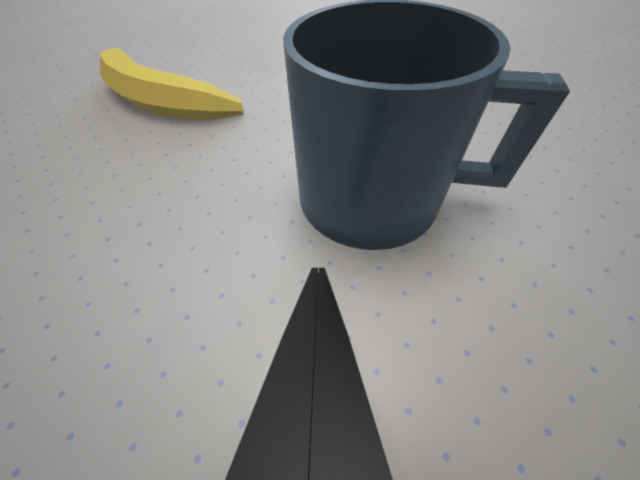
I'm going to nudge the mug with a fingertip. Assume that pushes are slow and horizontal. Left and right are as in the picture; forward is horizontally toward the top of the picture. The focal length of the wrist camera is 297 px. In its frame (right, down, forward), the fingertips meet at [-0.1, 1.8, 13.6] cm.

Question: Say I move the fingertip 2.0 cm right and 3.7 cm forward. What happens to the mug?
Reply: It slides along with almost no turn.

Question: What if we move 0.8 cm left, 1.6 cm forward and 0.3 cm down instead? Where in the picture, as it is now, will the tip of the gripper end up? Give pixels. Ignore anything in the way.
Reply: [302, 254]

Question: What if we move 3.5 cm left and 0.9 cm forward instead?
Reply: [244, 264]

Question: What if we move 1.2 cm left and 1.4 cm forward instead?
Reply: [294, 255]

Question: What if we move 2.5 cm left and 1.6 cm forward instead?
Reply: [268, 251]
